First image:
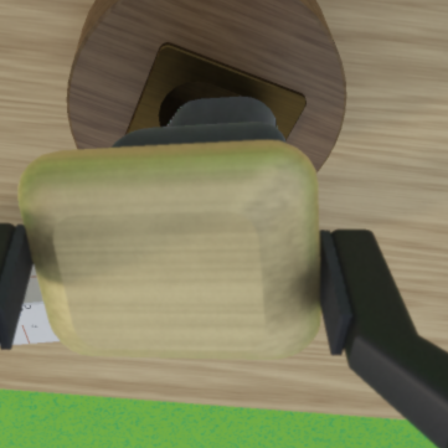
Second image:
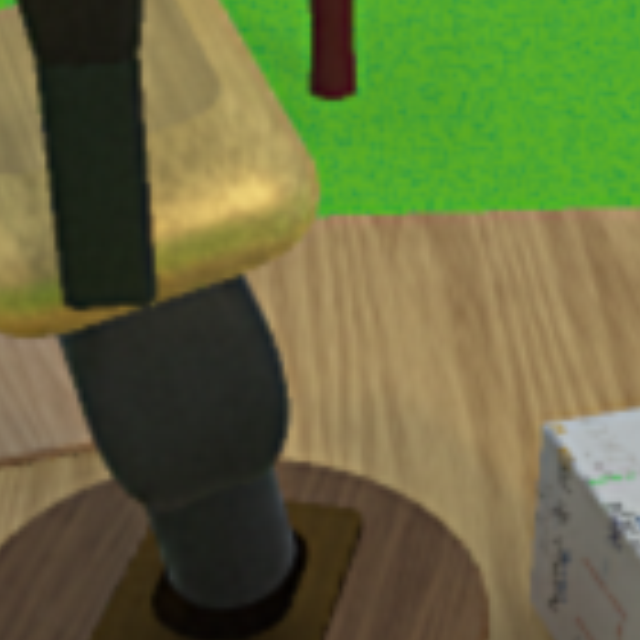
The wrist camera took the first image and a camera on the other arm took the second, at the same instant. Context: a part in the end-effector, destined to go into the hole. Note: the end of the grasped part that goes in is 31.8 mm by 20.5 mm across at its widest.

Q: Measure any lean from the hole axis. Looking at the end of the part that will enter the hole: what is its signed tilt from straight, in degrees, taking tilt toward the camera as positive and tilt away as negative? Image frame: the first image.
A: -12°

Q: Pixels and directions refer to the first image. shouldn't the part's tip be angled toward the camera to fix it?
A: yes

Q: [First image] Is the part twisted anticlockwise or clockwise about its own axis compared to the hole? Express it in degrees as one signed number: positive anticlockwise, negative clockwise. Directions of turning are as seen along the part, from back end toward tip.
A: 30

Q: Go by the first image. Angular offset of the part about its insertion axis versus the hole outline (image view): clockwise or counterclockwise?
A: counterclockwise

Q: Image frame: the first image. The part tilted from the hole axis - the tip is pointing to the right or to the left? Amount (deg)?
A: right, 10 degrees

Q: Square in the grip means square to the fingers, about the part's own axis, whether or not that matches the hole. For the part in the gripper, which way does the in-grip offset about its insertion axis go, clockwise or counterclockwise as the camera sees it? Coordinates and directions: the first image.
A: counterclockwise

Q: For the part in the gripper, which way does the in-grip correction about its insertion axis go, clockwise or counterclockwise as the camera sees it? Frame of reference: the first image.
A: clockwise
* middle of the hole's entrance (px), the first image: x=213, y=123
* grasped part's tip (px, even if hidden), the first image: x=223, y=130
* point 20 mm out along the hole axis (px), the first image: x=216, y=158
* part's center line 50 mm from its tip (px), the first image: x=194, y=201
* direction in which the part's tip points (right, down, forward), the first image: [0.19, -0.50, 0.85]
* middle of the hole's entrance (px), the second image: x=231, y=576
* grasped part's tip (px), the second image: x=223, y=537
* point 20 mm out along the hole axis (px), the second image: x=226, y=472
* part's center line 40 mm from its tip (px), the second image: x=165, y=353
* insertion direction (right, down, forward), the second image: [0.01, 0.82, 0.57]
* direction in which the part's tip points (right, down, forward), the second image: [0.16, 0.67, 0.72]
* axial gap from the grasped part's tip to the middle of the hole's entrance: 5.9 mm
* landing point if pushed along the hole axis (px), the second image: x=224, y=566
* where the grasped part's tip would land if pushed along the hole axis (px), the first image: x=222, y=120
